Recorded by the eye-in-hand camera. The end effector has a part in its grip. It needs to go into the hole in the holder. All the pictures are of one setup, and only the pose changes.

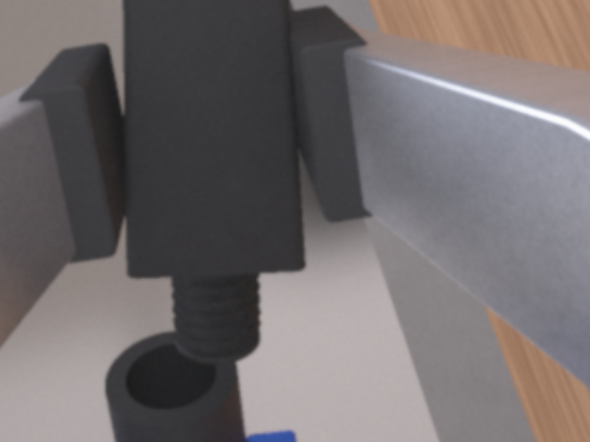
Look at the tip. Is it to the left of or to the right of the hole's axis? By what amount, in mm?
Right, 9.3 mm
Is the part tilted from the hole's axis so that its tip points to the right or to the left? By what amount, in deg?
Left, 5°
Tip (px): (217, 341)
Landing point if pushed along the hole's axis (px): (221, 368)
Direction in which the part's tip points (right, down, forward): [0.04, 0.97, 0.24]

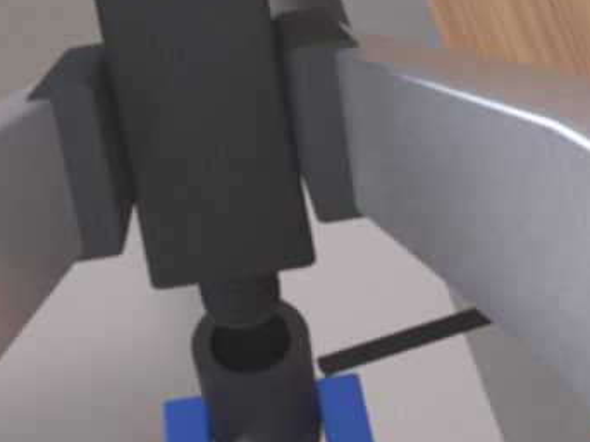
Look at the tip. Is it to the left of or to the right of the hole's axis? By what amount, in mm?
0.0 mm
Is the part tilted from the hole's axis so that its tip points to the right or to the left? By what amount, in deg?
0°
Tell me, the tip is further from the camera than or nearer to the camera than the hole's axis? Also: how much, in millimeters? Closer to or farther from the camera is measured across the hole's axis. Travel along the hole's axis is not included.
0.0 mm
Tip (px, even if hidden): (242, 299)
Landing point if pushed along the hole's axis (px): (249, 339)
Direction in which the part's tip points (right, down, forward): [0.16, 0.84, 0.52]

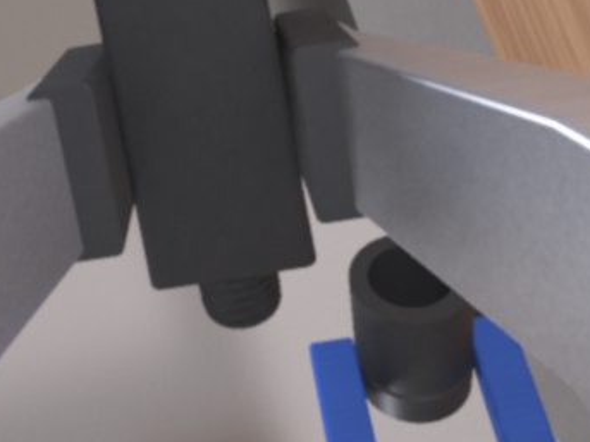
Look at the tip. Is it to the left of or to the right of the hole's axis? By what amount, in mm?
Left, 33.2 mm
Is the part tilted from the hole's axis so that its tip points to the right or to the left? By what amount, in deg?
0°
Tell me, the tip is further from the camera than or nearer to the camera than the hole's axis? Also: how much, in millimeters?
Nearer, 6.4 mm
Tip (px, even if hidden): (242, 299)
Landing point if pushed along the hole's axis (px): (245, 312)
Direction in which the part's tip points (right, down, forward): [0.16, 0.84, 0.52]

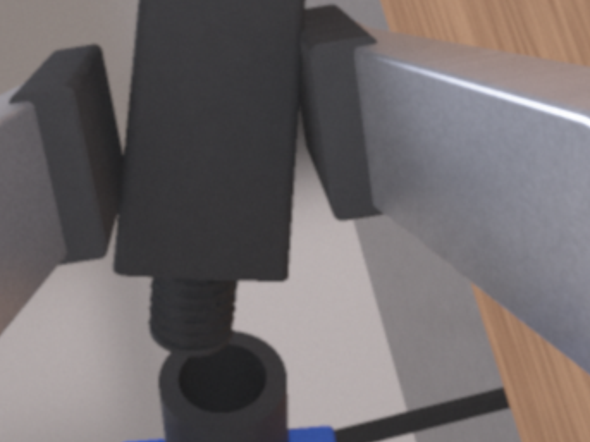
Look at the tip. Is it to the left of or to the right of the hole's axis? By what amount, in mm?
Left, 5.2 mm
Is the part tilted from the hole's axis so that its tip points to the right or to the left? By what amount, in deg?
Left, 8°
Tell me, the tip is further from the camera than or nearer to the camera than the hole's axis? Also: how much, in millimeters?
Further, 1.2 mm
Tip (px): (190, 331)
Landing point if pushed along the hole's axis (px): (194, 374)
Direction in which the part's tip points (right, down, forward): [-0.07, 0.94, 0.32]

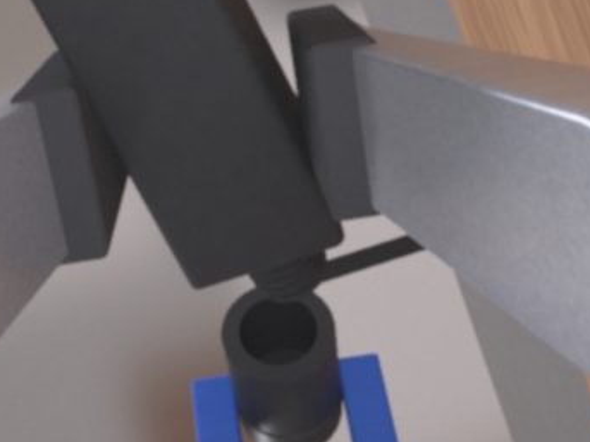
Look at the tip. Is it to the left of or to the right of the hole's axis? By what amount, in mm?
Right, 4.5 mm
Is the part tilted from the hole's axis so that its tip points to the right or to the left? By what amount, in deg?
Right, 13°
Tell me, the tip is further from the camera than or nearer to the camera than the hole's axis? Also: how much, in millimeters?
Further, 1.2 mm
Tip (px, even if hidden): (291, 270)
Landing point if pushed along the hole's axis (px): (298, 322)
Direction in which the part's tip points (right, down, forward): [0.37, 0.72, 0.59]

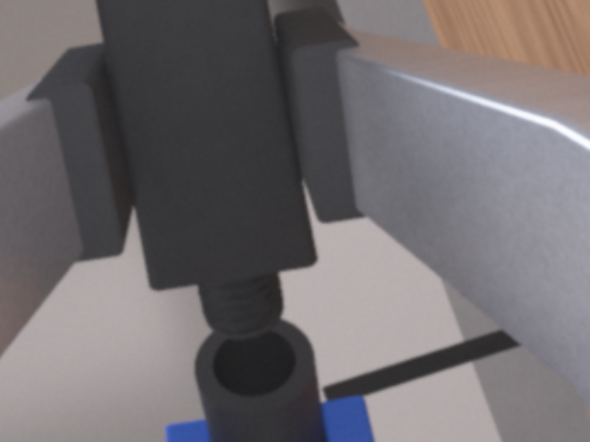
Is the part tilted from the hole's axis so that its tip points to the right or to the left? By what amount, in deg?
0°
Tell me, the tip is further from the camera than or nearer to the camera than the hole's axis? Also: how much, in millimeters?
Nearer, 0.2 mm
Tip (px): (244, 311)
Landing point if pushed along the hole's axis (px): (254, 361)
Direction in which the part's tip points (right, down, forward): [0.17, 0.88, 0.44]
